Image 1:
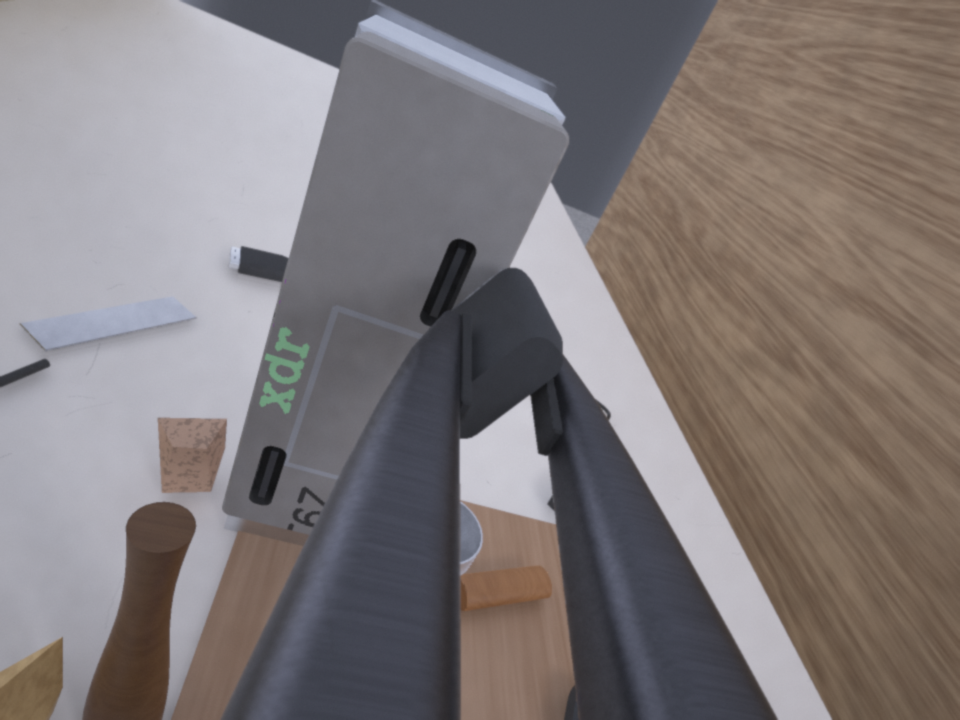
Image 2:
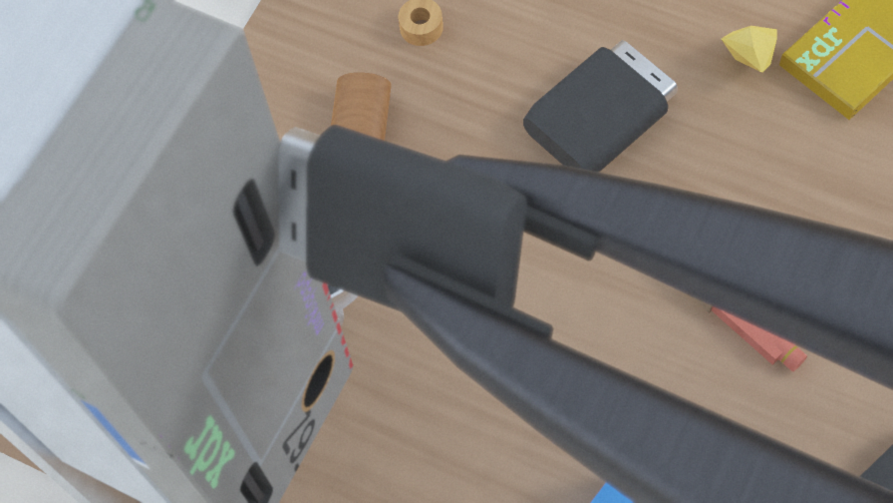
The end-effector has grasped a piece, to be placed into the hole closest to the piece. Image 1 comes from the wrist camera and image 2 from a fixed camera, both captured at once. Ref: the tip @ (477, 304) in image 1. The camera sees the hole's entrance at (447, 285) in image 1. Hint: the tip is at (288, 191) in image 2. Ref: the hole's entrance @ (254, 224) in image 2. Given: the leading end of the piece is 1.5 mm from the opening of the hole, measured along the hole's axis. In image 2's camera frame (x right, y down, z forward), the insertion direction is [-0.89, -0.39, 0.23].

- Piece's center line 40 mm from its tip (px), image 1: (496, 380)
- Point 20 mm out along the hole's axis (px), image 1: (446, 323)
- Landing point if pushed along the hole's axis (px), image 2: (280, 187)
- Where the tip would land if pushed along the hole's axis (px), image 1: (476, 301)

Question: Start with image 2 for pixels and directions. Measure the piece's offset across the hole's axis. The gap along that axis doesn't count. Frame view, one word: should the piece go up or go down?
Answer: down

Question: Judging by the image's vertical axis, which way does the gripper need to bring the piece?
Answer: Down

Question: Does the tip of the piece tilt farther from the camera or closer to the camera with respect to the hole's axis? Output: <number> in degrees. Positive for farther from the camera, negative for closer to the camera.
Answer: 5

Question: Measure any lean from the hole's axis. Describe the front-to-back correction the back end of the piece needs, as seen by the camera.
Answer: Leaning away from the camera

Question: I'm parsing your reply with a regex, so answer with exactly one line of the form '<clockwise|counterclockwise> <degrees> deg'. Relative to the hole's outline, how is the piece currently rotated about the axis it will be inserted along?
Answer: clockwise 28 deg

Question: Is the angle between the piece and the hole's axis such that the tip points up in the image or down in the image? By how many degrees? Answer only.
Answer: Down, 4°

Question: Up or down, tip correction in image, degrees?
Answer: Up 4°

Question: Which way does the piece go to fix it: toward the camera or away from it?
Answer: Toward the camera, 5 mm.

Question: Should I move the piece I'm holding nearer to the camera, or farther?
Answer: I should move it nearer.

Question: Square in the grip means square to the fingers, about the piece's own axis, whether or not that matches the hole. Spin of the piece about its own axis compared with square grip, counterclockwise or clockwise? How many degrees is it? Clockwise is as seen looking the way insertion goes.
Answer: Clockwise, 28°
